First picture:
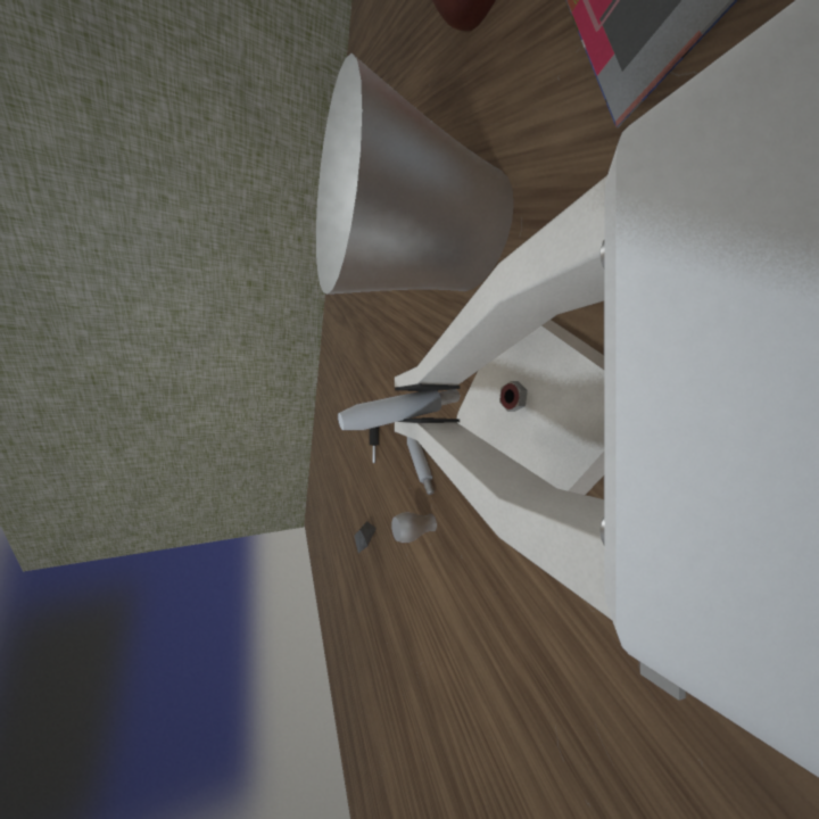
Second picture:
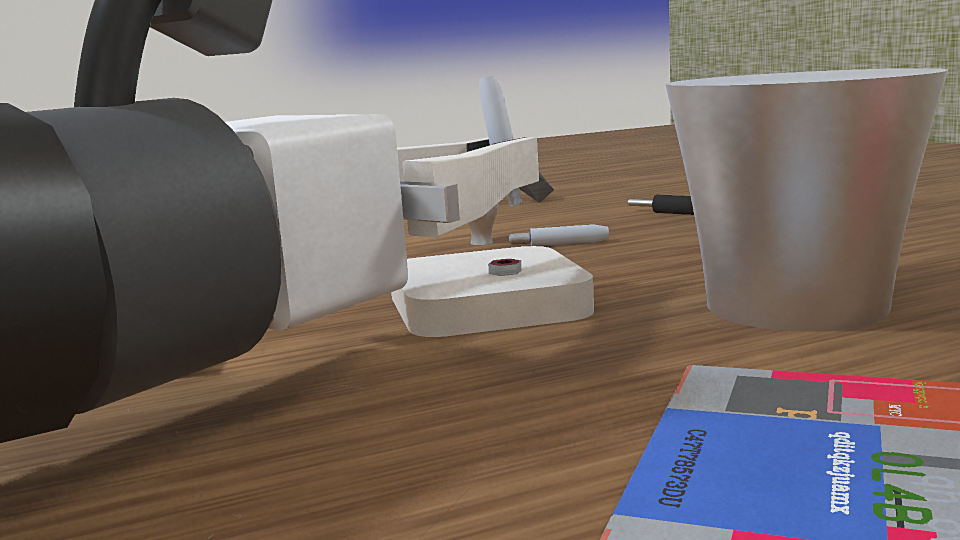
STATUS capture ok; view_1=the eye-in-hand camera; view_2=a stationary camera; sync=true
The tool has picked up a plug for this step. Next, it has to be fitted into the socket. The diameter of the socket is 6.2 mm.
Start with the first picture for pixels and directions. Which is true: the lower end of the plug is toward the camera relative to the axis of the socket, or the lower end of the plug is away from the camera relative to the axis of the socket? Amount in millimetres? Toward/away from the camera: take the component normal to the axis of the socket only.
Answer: 8.6 mm away

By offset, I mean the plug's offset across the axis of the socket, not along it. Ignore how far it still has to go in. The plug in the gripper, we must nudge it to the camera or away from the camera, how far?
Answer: To the camera, 8.6 mm.

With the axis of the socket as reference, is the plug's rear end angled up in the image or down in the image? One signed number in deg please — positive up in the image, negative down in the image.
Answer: -12

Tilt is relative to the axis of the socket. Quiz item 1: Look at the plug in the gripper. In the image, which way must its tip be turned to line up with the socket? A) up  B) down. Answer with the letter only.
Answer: B

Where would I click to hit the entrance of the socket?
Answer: [509, 396]

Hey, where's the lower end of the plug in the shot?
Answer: [457, 394]

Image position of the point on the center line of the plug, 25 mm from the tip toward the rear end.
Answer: [404, 406]

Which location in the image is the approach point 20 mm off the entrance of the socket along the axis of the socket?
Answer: [471, 395]

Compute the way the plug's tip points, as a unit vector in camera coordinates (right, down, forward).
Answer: [0.88, -0.21, 0.43]

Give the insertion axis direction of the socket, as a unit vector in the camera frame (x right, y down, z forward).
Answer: [0.90, 0.00, 0.44]

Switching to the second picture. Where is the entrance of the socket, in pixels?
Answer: [504, 262]

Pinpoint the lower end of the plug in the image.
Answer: [515, 205]

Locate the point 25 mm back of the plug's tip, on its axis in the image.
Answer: [501, 142]

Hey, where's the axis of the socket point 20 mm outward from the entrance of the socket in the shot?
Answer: [501, 211]

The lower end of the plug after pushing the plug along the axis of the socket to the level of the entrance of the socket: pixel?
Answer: [518, 257]

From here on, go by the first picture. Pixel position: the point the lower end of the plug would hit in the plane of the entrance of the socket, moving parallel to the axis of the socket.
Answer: [495, 395]

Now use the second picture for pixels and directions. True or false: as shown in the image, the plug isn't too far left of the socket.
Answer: True

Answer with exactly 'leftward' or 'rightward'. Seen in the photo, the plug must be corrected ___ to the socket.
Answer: leftward
